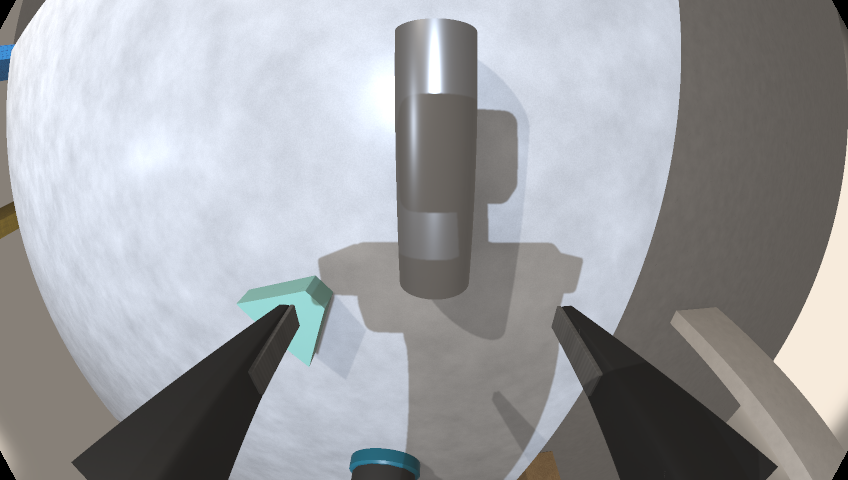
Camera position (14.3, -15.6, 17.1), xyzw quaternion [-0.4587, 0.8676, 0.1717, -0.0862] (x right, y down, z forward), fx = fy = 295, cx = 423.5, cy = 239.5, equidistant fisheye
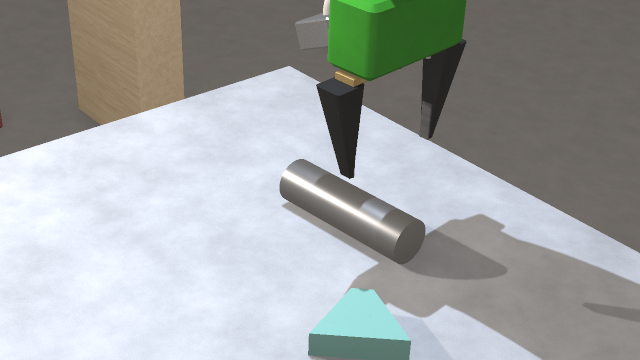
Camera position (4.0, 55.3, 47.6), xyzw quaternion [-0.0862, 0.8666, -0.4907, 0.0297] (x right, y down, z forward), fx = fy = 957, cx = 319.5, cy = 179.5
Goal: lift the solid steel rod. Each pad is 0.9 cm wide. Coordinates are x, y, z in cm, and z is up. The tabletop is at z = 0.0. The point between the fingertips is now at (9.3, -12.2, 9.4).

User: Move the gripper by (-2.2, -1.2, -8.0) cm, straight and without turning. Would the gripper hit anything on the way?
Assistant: No.

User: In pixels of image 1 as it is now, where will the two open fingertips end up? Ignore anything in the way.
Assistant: (386, 251) and (534, 251)

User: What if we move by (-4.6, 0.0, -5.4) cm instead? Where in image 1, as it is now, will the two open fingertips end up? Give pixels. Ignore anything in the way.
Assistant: (391, 314) and (547, 311)

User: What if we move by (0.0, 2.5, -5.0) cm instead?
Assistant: (301, 279) and (473, 282)
